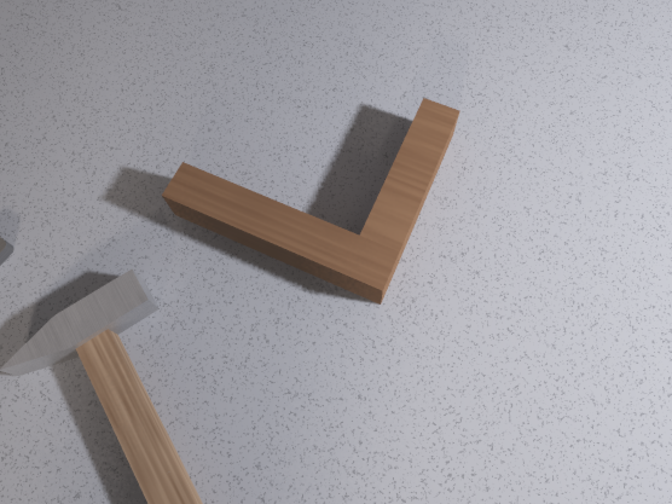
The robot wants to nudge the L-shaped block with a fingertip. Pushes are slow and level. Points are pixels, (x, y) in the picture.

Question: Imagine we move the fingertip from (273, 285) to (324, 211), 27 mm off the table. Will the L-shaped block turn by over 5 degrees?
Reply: No.
